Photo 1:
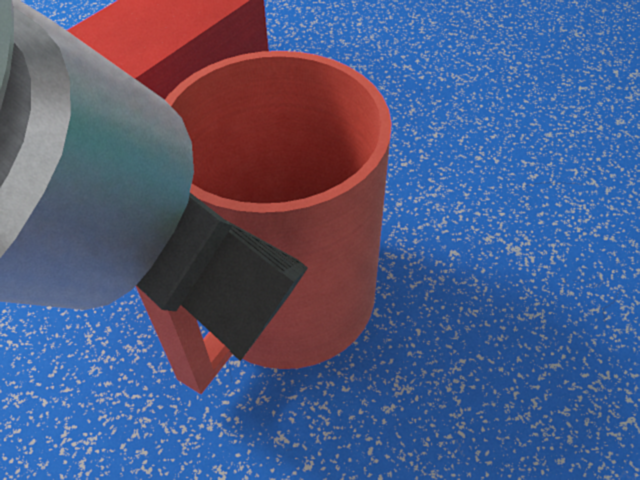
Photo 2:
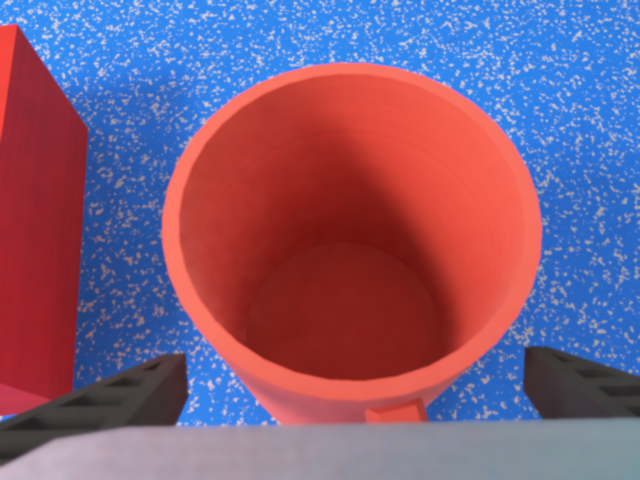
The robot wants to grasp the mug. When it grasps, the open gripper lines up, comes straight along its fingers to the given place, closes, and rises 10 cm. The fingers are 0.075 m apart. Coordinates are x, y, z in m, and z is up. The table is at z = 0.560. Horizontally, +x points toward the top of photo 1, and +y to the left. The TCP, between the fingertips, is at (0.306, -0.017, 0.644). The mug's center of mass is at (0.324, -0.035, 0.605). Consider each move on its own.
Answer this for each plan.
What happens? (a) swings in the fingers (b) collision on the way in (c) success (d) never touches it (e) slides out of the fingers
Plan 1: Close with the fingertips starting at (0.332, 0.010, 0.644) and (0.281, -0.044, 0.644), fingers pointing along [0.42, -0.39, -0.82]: c
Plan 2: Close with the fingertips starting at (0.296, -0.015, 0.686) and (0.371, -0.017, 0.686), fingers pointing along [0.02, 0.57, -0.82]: d
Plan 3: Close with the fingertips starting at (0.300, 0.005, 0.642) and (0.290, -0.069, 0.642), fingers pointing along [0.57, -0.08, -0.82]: c
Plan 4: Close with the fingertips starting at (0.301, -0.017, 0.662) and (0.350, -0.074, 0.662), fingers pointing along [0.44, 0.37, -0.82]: b
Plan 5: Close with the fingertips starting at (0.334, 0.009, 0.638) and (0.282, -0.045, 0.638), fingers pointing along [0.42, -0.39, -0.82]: c
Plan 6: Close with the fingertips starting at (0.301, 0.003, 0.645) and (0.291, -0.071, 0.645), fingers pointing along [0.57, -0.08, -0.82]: c
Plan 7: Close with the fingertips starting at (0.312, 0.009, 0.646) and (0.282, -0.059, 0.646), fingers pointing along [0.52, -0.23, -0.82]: c
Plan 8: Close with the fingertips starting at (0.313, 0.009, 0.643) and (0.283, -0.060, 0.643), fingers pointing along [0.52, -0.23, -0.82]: c
